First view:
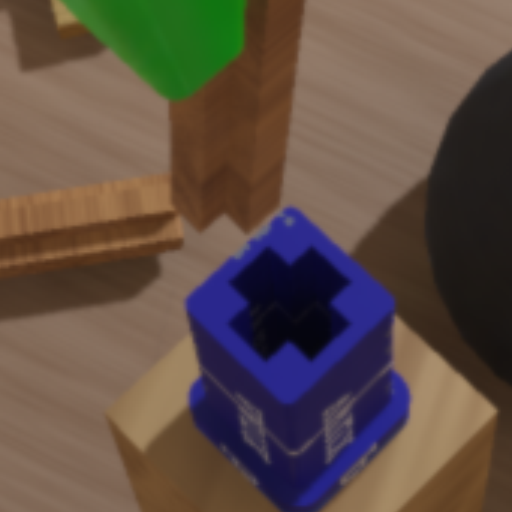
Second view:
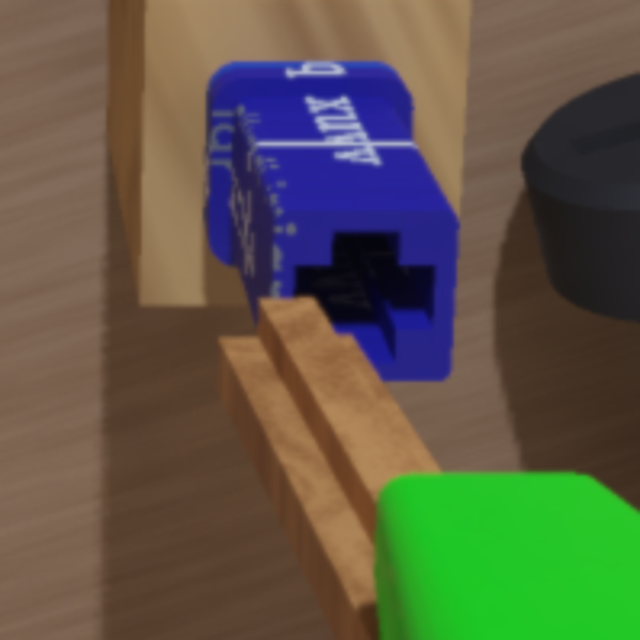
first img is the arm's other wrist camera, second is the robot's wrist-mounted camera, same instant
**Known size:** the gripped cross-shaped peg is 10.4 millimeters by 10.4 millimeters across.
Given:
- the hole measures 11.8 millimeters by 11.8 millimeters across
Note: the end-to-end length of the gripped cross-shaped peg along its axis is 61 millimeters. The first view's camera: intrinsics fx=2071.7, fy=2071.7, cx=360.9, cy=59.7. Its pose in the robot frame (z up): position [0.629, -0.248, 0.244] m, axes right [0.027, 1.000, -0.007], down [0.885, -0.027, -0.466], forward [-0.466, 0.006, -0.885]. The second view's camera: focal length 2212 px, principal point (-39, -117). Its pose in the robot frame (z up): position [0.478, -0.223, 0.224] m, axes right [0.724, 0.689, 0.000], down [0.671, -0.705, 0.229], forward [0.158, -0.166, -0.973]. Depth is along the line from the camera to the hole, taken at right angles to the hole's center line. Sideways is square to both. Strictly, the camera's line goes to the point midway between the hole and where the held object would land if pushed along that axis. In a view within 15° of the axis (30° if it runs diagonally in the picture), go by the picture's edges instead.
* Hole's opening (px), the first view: (289, 302)
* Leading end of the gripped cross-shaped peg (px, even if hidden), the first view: (225, 185)
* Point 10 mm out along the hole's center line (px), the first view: (285, 264)
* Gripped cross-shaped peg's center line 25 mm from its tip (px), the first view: (232, 70)
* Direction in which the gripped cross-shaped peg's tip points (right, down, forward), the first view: [-0.08, 0.44, 0.89]
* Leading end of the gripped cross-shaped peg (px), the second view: (282, 359)
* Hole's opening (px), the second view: (363, 297)
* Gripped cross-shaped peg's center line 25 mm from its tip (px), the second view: (366, 508)
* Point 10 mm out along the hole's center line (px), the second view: (386, 349)
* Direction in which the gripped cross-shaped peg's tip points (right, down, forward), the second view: [-0.08, -0.19, 0.98]
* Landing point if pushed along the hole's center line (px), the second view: (259, 289)
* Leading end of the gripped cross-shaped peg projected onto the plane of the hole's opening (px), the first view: (234, 240)

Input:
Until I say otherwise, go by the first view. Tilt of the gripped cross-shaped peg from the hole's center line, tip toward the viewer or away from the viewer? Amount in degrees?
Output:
Away, 2°

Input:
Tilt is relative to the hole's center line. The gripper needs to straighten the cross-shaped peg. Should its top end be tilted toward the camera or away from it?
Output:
away

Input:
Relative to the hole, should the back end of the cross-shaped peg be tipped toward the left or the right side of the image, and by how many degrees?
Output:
Toward the left side, 5 degrees

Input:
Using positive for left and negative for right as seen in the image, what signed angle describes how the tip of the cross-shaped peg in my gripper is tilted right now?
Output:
5°

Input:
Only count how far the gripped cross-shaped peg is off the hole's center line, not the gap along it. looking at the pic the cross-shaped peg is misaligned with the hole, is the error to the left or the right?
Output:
to the left

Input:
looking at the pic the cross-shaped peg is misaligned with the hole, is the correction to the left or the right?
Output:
to the right

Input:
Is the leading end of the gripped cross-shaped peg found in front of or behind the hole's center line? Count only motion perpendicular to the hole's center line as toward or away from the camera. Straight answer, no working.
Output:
Behind

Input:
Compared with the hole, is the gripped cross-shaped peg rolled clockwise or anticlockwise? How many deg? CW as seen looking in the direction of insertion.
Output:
0°

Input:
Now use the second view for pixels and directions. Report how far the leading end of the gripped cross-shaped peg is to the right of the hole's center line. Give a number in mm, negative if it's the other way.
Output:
-8

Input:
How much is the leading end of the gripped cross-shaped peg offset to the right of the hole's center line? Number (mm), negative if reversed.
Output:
-8
